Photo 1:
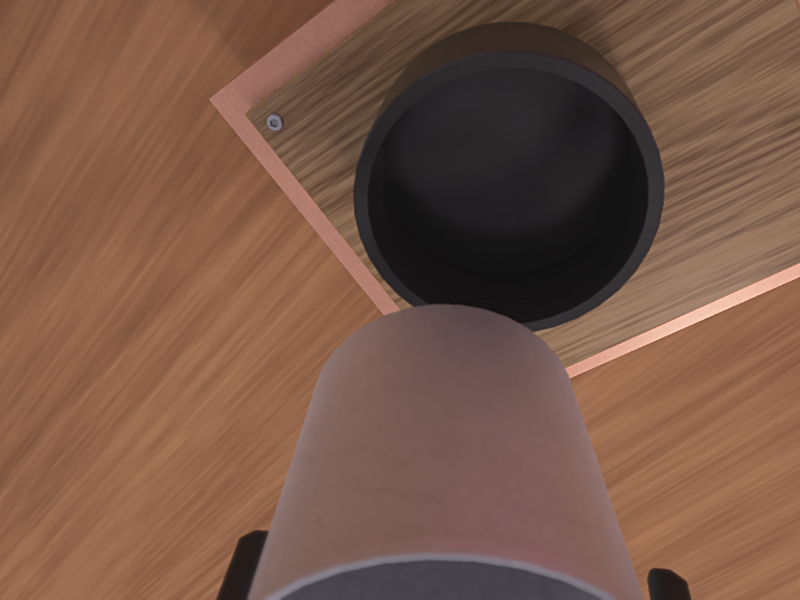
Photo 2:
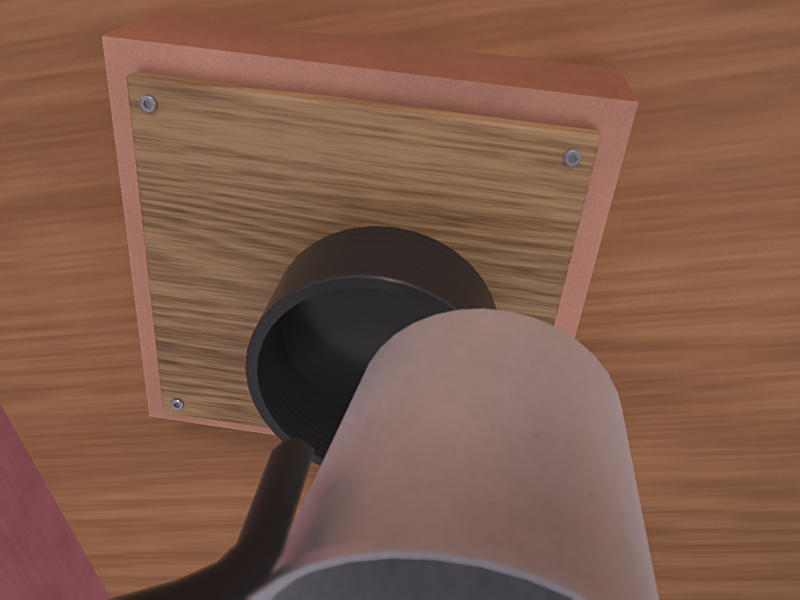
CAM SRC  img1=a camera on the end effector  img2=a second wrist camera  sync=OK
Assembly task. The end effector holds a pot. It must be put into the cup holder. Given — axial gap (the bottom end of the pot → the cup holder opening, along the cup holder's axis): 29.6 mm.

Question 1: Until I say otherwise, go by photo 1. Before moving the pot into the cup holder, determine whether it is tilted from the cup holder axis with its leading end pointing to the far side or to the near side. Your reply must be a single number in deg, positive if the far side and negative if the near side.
2
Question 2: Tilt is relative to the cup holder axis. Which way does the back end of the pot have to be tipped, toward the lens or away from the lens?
Away from the lens
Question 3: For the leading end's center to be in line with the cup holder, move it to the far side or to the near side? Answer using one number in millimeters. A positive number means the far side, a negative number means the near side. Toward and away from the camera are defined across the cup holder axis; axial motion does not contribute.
-31
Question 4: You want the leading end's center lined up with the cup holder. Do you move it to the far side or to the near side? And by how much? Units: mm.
Near side, 31 mm
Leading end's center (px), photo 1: x=442, y=416
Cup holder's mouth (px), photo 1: x=504, y=209
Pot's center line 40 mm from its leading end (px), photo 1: x=443, y=590
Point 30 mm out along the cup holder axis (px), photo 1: x=505, y=283
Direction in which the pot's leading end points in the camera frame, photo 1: [0.05, -0.51, 0.86]
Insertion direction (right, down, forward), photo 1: [0.12, -0.54, 0.84]
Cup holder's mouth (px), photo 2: x=370, y=388
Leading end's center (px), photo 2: x=486, y=421
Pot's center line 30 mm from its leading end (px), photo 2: x=470, y=542
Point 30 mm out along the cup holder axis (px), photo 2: x=349, y=476
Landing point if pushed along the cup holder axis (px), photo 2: x=487, y=336
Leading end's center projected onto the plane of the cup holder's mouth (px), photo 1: x=451, y=331
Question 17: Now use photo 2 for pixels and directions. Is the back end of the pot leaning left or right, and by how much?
Left, 4°
